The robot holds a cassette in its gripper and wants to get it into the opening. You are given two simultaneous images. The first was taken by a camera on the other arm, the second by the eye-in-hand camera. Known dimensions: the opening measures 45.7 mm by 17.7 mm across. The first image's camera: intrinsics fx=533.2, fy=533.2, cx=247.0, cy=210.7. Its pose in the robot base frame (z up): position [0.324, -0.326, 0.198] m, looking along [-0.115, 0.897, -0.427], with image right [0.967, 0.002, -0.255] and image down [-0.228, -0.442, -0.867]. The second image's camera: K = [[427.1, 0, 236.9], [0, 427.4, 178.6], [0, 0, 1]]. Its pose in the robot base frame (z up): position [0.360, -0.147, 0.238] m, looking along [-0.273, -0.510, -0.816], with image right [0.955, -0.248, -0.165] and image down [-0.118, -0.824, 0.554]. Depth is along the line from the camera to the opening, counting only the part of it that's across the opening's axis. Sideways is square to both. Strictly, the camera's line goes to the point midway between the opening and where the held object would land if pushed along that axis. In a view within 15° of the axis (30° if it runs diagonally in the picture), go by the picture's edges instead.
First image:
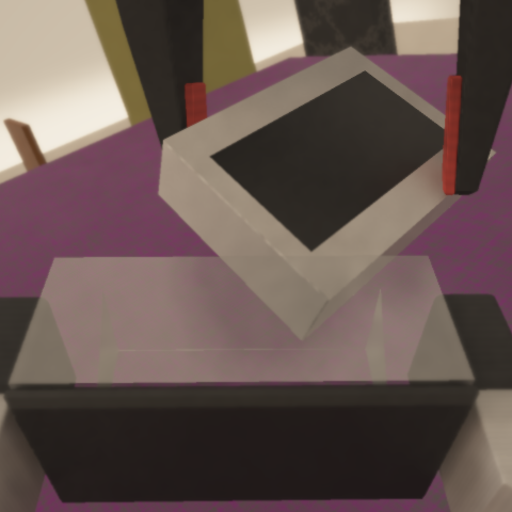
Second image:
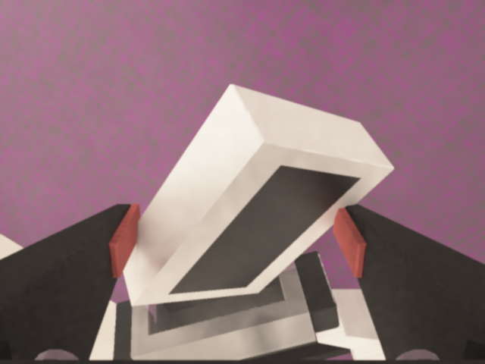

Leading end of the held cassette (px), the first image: [231, 240]
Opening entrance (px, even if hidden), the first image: [242, 317]
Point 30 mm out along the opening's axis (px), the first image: [241, 206]
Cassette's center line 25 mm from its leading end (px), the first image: [313, 184]
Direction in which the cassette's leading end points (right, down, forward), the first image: [-0.71, 0.47, -0.53]
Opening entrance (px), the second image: [213, 292]
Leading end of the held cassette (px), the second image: [192, 274]
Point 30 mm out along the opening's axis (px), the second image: [185, 242]
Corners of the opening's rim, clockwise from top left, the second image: [149, 286], [273, 254], [284, 298], [149, 333]
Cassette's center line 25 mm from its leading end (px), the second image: [235, 226]
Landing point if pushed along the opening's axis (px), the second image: [208, 300]
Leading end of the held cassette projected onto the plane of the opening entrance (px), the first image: [230, 308]
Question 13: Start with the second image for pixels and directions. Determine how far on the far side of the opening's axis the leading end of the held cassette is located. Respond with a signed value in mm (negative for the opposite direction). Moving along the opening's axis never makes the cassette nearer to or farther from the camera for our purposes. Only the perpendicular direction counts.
-1.5
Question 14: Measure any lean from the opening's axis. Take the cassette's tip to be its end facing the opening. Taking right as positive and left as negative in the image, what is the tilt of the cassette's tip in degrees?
-42°
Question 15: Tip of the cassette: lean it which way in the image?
Right
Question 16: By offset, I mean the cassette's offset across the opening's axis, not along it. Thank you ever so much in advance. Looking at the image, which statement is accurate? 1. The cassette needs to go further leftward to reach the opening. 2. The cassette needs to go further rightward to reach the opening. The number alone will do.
2
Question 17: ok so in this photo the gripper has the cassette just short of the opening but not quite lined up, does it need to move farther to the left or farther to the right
farther to the right
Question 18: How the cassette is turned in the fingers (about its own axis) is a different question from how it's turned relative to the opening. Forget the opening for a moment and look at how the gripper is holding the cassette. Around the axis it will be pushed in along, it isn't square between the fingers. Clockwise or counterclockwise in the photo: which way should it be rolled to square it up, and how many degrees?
clockwise, 25 degrees
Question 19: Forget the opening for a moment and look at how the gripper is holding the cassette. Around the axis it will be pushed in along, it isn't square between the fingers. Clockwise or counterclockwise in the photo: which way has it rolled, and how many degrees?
counterclockwise, 25 degrees
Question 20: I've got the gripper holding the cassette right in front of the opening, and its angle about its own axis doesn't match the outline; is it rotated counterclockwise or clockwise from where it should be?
It's rotated 15° counterclockwise from where it should be.
